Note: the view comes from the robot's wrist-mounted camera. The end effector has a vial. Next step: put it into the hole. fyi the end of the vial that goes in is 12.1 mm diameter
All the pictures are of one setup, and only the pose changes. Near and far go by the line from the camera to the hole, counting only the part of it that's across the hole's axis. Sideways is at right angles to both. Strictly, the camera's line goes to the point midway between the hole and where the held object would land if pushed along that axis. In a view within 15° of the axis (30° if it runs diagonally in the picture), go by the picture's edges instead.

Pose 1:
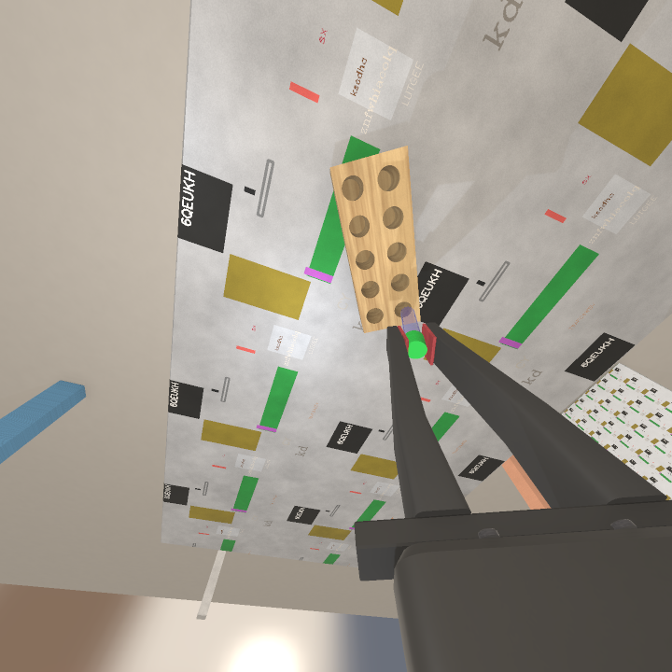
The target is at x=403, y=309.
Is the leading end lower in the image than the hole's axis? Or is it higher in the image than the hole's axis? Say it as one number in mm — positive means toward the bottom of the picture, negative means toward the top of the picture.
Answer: 0.2
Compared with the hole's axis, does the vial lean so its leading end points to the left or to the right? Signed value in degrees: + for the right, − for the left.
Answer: 11
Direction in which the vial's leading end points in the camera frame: [0.18, -0.47, 0.86]

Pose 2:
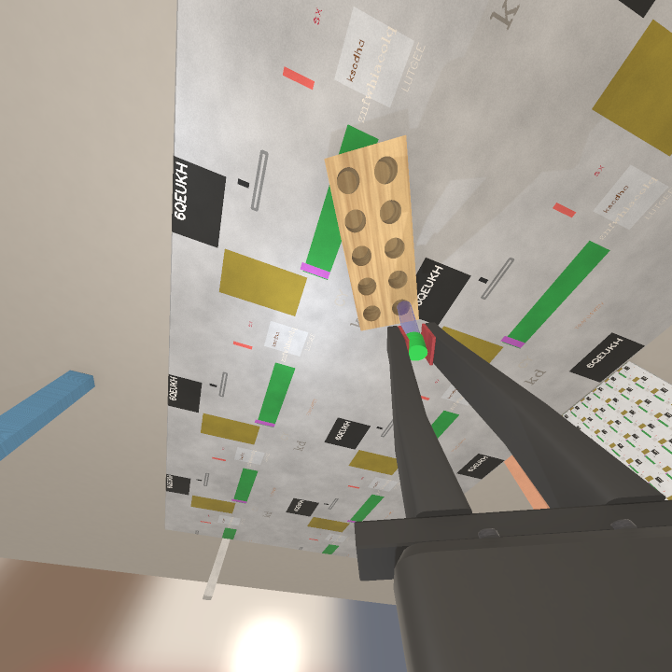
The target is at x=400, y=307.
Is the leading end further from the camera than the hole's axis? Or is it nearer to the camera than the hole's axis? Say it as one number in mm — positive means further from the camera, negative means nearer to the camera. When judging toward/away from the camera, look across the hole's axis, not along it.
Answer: -0.3
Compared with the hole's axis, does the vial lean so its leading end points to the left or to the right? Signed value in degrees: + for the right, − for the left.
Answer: 9
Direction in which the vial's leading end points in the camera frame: [0.10, -0.60, 0.79]

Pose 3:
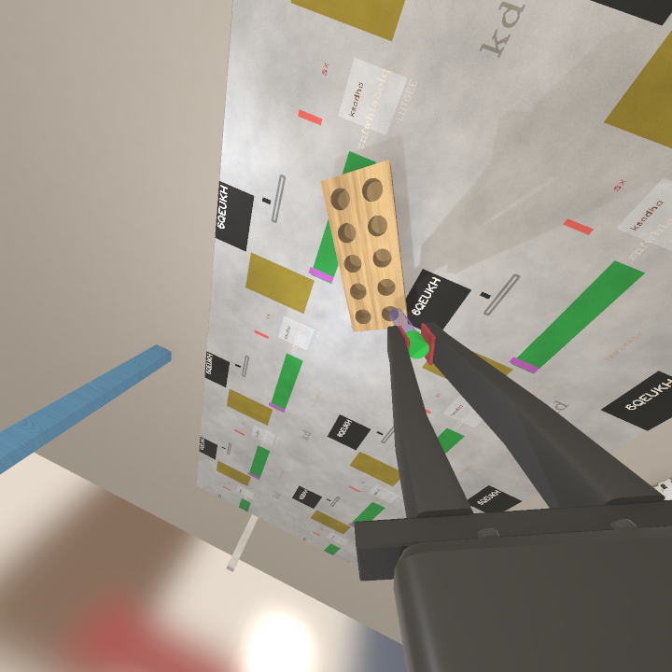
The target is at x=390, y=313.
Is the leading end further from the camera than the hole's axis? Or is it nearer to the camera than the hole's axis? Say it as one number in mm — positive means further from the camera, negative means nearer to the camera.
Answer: -4.7
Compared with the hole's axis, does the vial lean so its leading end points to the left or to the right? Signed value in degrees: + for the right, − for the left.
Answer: -15
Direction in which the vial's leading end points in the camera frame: [-0.02, -0.46, 0.89]

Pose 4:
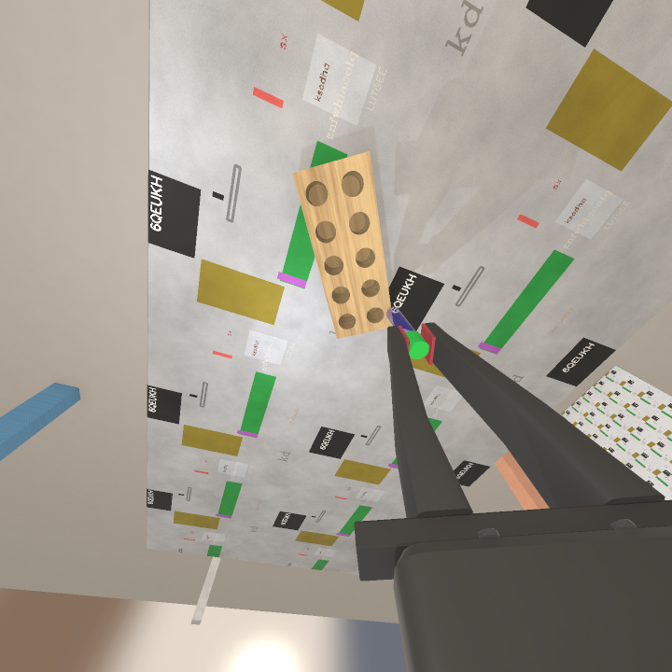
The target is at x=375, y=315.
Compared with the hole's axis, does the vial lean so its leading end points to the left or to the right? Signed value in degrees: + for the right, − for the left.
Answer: -2
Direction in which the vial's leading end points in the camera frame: [-0.07, -0.47, 0.88]

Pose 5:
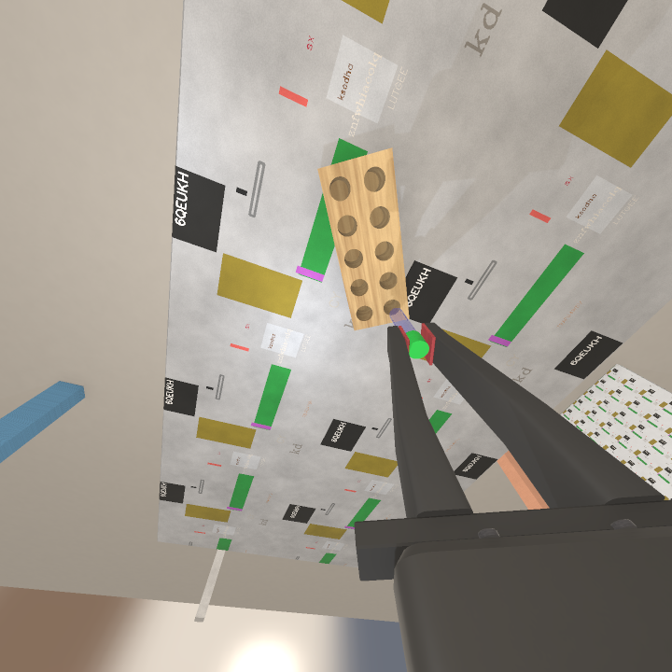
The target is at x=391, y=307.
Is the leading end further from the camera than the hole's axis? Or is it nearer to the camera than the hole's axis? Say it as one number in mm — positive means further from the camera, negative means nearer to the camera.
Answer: 2.0
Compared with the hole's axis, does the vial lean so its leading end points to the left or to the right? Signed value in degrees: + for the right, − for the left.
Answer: 0
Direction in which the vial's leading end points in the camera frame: [-0.02, -0.46, 0.89]

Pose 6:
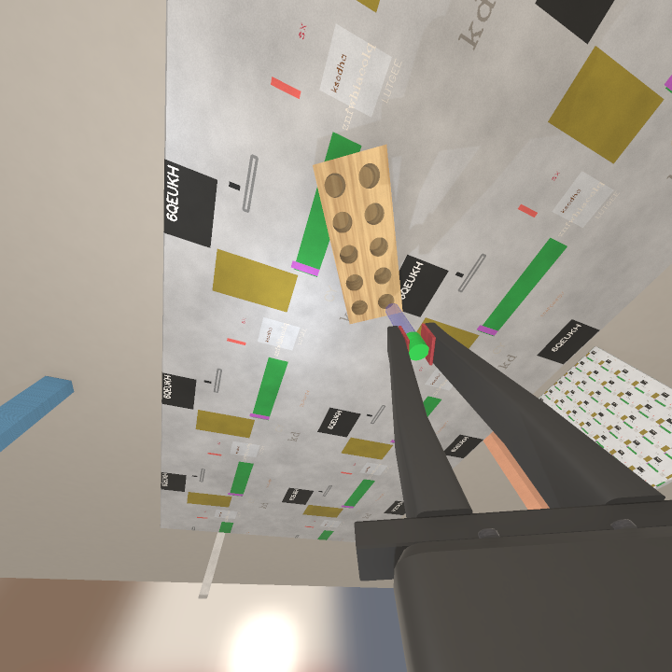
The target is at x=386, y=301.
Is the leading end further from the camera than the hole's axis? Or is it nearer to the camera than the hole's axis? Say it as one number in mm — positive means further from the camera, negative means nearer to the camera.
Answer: -1.7
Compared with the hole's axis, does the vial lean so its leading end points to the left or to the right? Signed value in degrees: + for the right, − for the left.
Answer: 0
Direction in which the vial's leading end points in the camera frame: [-0.10, -0.55, 0.83]

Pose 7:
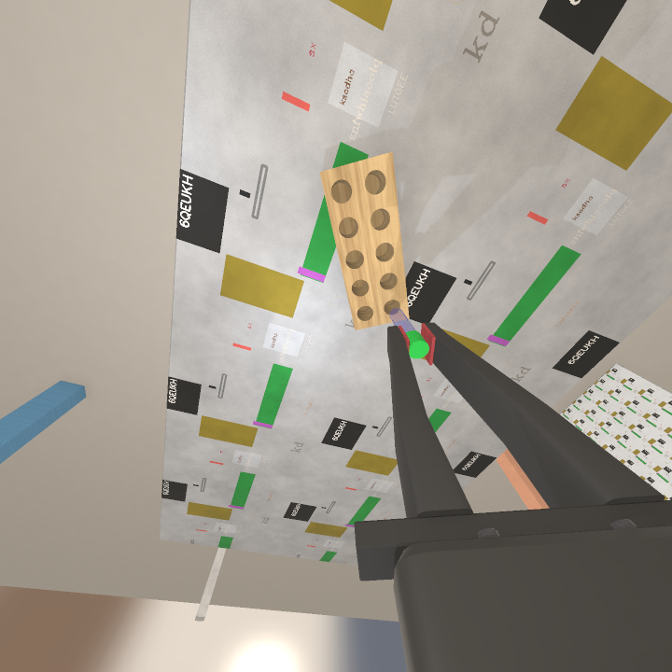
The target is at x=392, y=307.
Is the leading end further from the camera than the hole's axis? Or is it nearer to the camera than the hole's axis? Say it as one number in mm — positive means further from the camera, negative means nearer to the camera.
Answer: 0.0
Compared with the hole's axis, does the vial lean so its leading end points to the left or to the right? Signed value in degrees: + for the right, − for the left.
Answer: 0
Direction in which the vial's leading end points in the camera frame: [-0.02, -0.46, 0.89]

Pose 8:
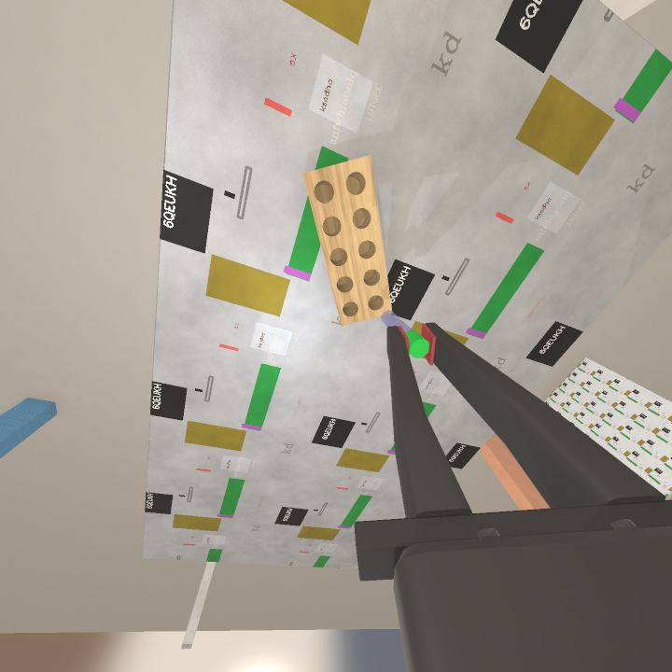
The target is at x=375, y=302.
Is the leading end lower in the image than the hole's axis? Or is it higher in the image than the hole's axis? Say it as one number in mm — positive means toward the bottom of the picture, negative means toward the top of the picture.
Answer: 3.4
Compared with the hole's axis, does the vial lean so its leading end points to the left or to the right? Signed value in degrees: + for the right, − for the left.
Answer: -5
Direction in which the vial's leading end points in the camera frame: [-0.16, -0.40, 0.90]
